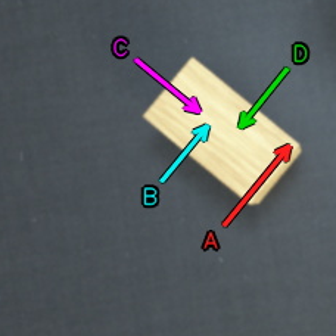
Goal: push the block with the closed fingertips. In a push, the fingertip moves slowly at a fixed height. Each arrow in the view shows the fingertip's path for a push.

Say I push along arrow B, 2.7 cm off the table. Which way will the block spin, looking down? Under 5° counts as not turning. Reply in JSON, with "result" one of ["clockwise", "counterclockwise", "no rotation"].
{"result": "clockwise"}
